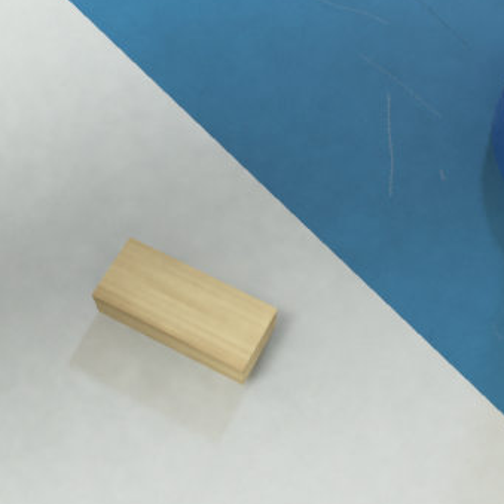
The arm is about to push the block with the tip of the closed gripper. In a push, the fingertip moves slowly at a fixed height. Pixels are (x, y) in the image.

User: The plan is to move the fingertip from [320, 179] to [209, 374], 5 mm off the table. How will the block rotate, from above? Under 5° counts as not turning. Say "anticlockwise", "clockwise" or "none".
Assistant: clockwise

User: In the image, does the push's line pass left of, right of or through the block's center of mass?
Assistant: Right of it

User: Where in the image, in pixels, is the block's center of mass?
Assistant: [185, 309]

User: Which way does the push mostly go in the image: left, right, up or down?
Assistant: down
